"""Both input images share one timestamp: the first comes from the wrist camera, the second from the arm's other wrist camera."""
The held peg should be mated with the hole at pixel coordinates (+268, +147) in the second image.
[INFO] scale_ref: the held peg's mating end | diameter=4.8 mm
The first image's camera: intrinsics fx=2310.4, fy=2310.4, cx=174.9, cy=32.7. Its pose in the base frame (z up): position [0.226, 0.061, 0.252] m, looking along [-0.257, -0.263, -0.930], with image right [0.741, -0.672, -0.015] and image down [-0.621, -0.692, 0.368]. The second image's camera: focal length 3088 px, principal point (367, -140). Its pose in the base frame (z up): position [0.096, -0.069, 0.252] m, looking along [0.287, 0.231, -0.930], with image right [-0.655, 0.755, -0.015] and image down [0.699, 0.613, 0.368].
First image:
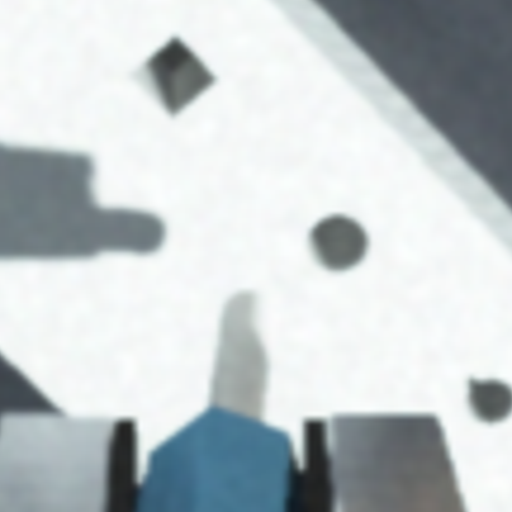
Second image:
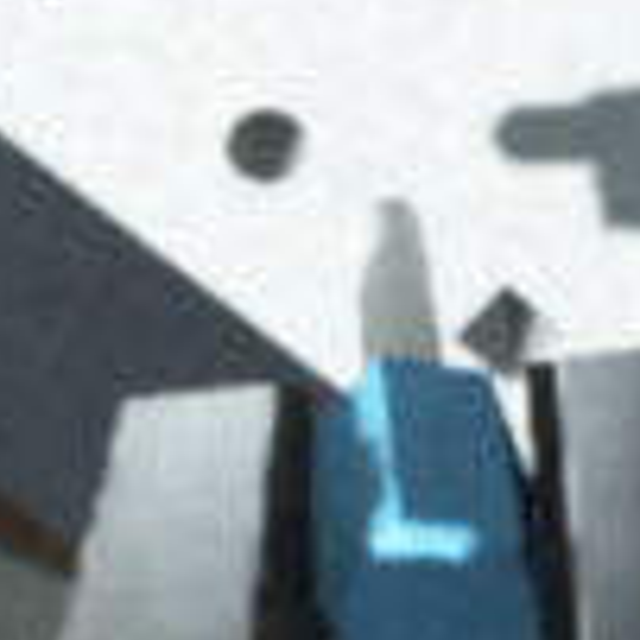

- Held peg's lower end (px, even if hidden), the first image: (248, 311)
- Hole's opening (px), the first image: (336, 244)
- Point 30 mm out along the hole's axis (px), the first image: (356, 421)
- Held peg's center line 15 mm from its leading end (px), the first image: (237, 402)
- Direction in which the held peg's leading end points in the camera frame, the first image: [0.09, -0.36, 0.93]
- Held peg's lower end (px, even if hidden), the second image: (385, 225)
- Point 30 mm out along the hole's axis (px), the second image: (244, 385)
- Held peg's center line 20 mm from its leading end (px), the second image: (408, 392)
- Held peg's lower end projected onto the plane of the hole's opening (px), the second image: (387, 135)
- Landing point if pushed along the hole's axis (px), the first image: (246, 243)
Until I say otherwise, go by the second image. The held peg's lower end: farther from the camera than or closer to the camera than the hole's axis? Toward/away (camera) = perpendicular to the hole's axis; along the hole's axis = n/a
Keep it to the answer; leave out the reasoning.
Closer
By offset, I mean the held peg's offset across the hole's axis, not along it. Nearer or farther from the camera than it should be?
nearer
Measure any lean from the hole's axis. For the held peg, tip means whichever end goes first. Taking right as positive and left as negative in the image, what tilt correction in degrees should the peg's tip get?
4.3°
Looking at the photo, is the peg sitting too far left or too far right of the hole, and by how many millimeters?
Too far right, 7.8 mm
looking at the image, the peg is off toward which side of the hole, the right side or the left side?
the right side
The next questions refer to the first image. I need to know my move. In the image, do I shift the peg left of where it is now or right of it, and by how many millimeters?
Right of it, 7.9 mm
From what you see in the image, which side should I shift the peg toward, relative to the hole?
The right
